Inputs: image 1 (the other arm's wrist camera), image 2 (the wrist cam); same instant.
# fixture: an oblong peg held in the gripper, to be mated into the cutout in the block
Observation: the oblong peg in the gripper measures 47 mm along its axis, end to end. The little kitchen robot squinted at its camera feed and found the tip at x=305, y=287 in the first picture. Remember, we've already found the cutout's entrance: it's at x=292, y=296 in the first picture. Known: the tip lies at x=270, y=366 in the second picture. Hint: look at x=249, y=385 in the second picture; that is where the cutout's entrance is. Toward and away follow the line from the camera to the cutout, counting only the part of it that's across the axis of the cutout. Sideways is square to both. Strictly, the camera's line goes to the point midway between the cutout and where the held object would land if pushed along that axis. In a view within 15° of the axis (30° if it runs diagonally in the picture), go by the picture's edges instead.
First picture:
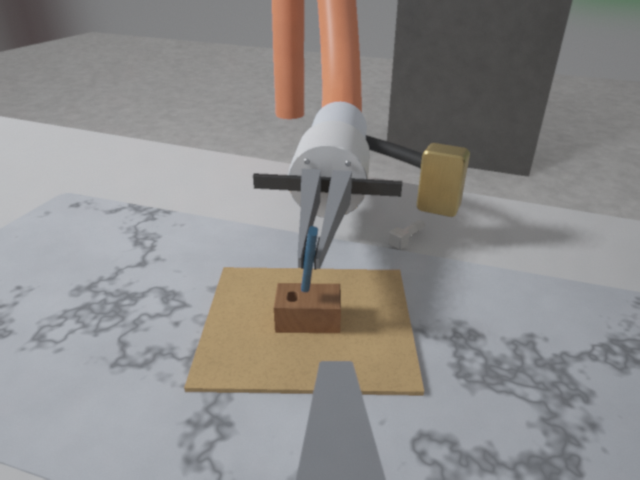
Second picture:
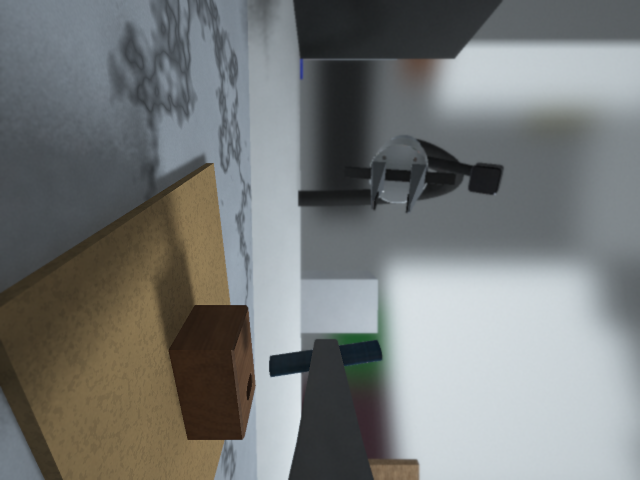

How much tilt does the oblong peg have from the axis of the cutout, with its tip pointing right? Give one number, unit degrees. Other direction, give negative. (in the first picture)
-6
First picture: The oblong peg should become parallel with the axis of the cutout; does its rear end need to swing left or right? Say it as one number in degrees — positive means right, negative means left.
-6
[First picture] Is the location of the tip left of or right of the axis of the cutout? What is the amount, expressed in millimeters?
Right, 9.0 mm
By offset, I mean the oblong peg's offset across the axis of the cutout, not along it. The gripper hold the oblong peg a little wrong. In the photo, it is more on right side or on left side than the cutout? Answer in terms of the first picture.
Right side
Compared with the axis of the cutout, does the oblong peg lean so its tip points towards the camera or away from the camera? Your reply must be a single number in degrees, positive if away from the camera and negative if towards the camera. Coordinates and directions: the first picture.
5
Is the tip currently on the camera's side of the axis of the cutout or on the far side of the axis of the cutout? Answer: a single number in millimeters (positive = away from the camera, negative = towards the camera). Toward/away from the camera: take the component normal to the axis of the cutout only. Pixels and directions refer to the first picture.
-2.4
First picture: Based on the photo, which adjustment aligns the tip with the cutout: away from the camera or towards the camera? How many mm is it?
Away, 2.4 mm
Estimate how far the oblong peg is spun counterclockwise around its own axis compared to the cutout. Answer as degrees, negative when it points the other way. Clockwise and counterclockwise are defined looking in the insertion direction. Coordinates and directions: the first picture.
-5
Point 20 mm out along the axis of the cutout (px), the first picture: x=291, y=272
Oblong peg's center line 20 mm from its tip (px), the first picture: x=308, y=264
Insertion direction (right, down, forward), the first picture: [-0.01, 0.84, 0.54]
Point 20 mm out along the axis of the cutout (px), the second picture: x=296, y=385
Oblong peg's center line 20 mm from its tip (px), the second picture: x=317, y=359
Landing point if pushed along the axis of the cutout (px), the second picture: x=248, y=366
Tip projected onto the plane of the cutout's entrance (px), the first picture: x=305, y=298
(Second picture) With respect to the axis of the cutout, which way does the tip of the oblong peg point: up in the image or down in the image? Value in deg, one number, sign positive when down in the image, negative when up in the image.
8
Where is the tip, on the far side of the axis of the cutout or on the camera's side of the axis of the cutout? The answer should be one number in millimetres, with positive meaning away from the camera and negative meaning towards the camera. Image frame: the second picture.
-5.1
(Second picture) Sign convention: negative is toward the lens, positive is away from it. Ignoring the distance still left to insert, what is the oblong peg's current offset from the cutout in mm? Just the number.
-5.1
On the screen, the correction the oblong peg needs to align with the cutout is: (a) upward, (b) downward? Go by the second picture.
(b) downward
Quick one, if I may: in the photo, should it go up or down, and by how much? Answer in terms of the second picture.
Down, 7.8 mm
